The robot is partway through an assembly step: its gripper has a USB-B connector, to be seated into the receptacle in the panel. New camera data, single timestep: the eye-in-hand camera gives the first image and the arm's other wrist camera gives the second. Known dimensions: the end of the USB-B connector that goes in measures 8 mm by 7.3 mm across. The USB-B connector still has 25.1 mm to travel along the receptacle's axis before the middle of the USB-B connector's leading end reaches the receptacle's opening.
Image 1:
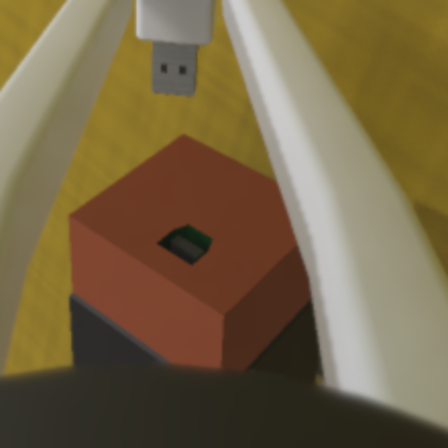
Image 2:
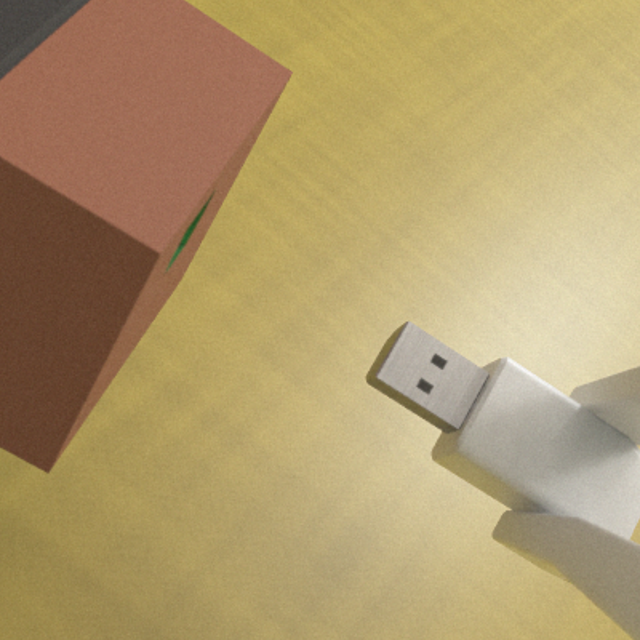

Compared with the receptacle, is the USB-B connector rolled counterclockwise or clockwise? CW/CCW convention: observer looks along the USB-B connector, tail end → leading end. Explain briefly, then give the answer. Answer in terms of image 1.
Across its leading end, its midline runs from (154, 83) to (196, 87)
Matched to the receptacle, that would run from (159, 77) to (191, 93)
So it's rolled about 33° counterclockwise
So: Counterclockwise

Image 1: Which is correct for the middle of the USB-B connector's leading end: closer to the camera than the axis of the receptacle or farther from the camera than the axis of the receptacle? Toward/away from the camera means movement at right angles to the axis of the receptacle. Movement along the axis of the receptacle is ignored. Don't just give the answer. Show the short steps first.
Image 1: leading end at (175, 85), receptacle at (187, 242)
Image 2: leading end at (383, 353), receptacle at (188, 234)
Let g be the gap along the axis, d the offset away from image 1's camera, and s the offset to the right in image 1
s ≈ -2.9 mm
In image 1 it looks 28.4 mm out along the axis: 0.73 g + 0.68 d + 0.01 s = 28.4
In image 2 it looks 26.0 mm out along the axis: 1.0 g + 0.06 d - 0.01 s = 26.0
Solving: g = 25.1 mm, d = 14.9 mm
So: Farther

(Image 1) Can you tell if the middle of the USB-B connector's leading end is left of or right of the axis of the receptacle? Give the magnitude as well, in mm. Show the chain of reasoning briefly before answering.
Leading end at (175, 85), receptacle at (187, 242)
Gap along the axis ≈ 25.1 mm
Pushed straight in, it lands at (173, 190)
Its miss has a component of 14.9 px left
Scale that way ≈ 5.15 px/mm
Offset = 14.9 / 5.15 = 2.9 mm
So: 2.9 mm left
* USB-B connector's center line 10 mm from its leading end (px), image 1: (176, 39)
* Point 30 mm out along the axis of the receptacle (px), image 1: (190, 109)
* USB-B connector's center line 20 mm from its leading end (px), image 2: (518, 440)
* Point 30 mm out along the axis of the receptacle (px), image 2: (435, 385)
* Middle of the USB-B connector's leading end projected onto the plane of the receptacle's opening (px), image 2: (196, 238)

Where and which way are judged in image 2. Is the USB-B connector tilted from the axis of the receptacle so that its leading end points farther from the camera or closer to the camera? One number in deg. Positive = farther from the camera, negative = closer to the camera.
-1
